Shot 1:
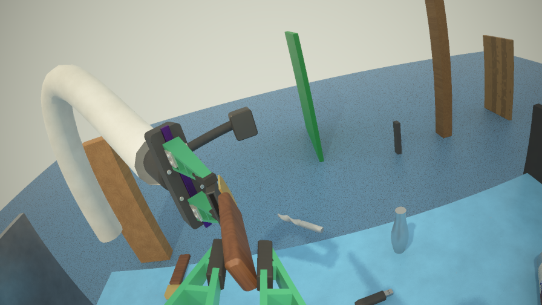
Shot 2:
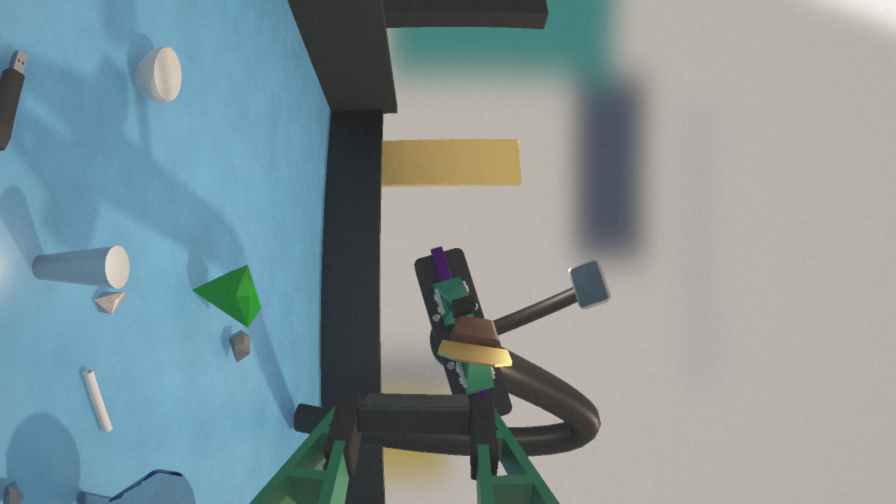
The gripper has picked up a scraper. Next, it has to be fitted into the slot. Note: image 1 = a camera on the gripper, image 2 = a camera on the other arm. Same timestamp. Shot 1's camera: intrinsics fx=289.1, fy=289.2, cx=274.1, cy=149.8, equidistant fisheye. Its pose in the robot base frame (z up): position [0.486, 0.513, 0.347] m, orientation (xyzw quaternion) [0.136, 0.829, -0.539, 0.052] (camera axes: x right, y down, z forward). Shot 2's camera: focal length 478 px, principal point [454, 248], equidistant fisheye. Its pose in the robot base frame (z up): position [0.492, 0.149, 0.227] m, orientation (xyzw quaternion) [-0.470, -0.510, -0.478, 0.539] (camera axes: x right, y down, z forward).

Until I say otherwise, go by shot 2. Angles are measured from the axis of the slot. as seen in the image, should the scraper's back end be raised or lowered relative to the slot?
it should be lowered.
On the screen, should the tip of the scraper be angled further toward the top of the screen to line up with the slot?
Yes
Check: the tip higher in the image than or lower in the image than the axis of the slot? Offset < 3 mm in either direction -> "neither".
Higher
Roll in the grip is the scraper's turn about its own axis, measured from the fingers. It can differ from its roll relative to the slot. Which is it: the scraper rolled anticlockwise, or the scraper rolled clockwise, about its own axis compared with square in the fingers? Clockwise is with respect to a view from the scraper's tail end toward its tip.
Anticlockwise
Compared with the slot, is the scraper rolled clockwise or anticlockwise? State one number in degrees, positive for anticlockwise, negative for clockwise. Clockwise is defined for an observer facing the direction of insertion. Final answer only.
+8.6
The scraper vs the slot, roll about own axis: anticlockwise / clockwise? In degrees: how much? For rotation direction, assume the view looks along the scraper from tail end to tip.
Anticlockwise, 8.6 deg
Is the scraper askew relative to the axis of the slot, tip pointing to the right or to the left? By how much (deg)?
Left, 2.9 deg
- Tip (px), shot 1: [226, 185]
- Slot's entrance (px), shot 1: [217, 209]
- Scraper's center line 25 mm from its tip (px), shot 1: [228, 200]
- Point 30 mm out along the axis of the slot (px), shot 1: [217, 231]
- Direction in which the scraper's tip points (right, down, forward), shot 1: [-0.22, -0.29, 0.93]
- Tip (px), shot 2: [474, 362]
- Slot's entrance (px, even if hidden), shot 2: [418, 404]
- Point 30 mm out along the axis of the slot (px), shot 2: [423, 388]
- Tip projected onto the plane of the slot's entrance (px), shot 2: [475, 363]
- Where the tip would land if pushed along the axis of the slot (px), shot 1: [226, 184]
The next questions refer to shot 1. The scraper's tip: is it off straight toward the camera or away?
Away, by 4.0°.
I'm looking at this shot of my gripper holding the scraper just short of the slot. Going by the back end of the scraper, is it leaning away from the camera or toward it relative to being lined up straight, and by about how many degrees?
Toward the camera, 4.0°
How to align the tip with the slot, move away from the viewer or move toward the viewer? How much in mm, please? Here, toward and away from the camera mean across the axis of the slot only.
Away, 23.6 mm
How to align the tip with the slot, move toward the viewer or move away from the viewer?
Away
